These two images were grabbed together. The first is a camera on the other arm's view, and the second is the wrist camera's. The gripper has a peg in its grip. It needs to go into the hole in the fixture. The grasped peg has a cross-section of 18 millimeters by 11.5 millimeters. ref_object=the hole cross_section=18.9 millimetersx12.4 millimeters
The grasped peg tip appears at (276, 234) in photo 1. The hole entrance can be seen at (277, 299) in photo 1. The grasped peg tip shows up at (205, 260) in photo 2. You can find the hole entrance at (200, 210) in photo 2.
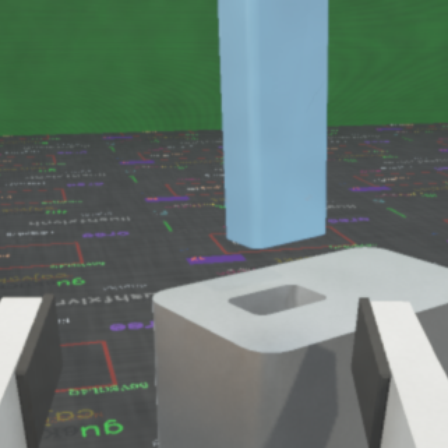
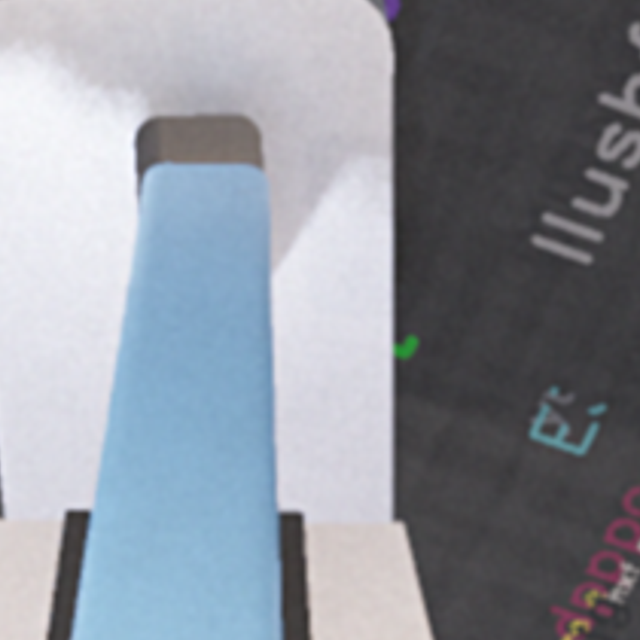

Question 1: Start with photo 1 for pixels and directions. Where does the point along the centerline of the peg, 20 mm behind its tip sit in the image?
(275, 132)

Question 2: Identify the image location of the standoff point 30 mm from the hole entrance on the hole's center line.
(280, 150)

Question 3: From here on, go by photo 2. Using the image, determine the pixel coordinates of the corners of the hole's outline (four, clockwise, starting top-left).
(131, 116), (261, 113), (267, 299), (143, 302)

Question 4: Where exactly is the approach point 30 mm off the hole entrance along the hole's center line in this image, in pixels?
(192, 334)

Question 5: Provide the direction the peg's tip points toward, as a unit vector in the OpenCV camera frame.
[-0.01, -0.49, 0.87]

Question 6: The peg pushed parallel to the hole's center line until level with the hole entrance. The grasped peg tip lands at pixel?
(208, 209)

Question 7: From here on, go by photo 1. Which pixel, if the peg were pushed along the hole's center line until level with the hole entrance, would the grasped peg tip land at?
(274, 298)

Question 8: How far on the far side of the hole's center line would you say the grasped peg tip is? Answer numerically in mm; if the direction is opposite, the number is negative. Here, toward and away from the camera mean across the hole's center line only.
0.6

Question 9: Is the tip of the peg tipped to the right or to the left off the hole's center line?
right

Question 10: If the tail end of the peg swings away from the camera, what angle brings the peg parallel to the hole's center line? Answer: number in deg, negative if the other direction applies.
1

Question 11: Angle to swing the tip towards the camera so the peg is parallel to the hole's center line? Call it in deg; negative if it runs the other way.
1

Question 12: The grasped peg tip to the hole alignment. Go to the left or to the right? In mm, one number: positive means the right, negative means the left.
0.5

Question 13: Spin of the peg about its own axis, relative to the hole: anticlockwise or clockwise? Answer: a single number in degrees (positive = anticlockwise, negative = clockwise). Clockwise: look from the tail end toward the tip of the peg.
-3
